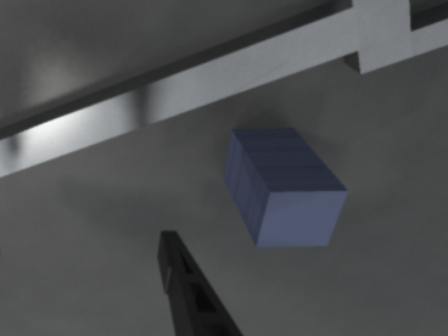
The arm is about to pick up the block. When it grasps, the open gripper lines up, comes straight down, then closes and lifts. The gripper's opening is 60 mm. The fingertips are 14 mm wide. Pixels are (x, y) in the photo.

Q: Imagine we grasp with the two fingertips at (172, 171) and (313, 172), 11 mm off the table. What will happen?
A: It's held firmly, and lifts cleanly.
